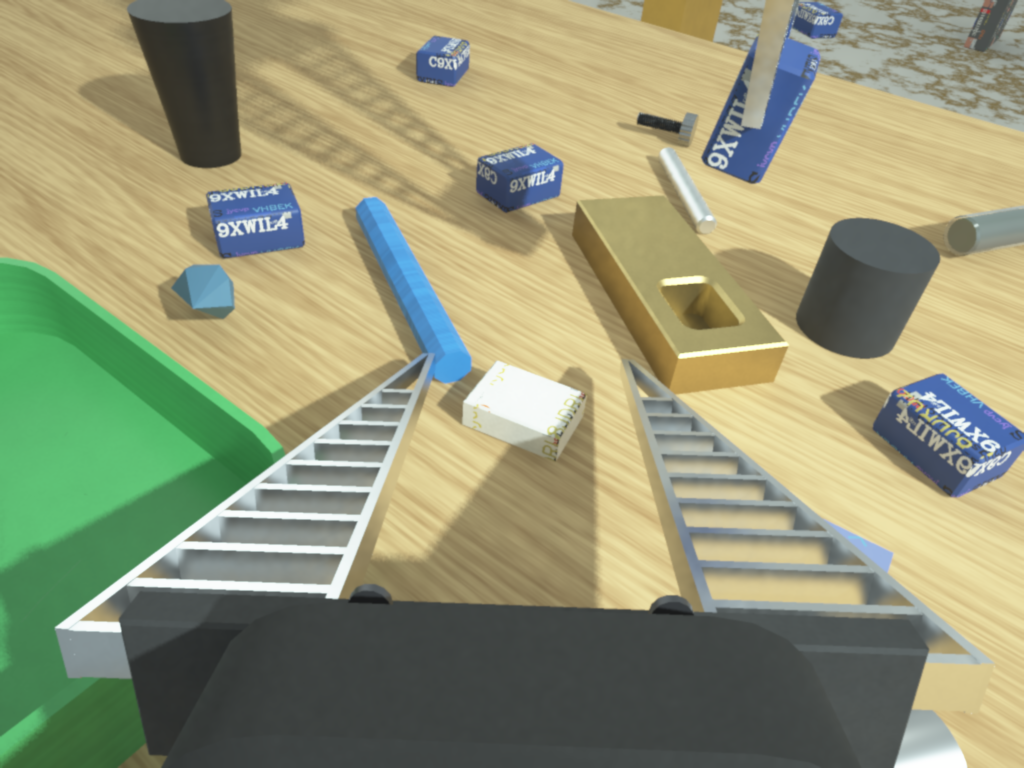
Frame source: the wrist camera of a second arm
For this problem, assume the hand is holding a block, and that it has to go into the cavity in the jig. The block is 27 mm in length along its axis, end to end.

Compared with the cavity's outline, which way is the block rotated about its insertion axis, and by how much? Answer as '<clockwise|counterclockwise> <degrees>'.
clockwise 36.2

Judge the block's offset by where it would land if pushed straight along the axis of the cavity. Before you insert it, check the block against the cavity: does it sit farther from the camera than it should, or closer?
Closer

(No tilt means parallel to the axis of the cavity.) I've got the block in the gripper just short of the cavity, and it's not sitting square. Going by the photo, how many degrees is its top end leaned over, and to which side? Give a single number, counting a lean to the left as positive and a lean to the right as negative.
-9.5°

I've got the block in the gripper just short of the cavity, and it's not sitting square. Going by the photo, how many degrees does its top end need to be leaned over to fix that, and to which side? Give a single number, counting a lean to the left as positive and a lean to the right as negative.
9.5°

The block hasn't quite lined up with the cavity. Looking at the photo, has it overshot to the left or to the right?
It has overshot to the left.

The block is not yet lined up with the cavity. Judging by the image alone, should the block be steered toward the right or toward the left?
Toward the right

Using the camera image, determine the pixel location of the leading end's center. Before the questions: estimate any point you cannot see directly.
(734, 159)

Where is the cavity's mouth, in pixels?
(699, 301)

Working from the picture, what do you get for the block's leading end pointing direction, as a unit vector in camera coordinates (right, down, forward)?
[-0.22, 0.68, 0.70]

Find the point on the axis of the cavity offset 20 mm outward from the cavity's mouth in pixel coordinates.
(717, 243)

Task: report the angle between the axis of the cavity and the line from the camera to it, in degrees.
57.1

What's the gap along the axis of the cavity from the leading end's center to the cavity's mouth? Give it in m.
0.0457 m

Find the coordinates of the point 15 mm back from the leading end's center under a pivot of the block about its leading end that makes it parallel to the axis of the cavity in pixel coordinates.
(751, 99)

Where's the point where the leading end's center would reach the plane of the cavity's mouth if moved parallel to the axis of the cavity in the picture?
(691, 306)

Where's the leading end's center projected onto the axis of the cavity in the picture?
(743, 155)
